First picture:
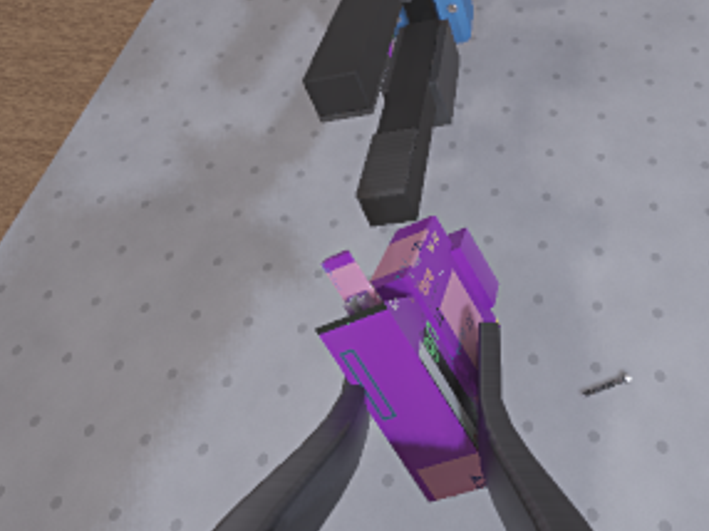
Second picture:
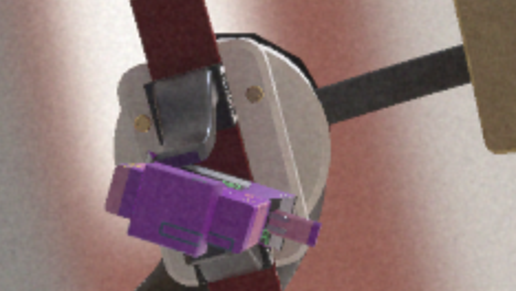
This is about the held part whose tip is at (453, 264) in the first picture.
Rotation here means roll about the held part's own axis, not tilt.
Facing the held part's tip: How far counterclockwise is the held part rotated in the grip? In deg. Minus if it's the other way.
-30

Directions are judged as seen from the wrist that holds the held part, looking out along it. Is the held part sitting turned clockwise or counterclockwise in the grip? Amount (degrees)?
30 degrees counterclockwise
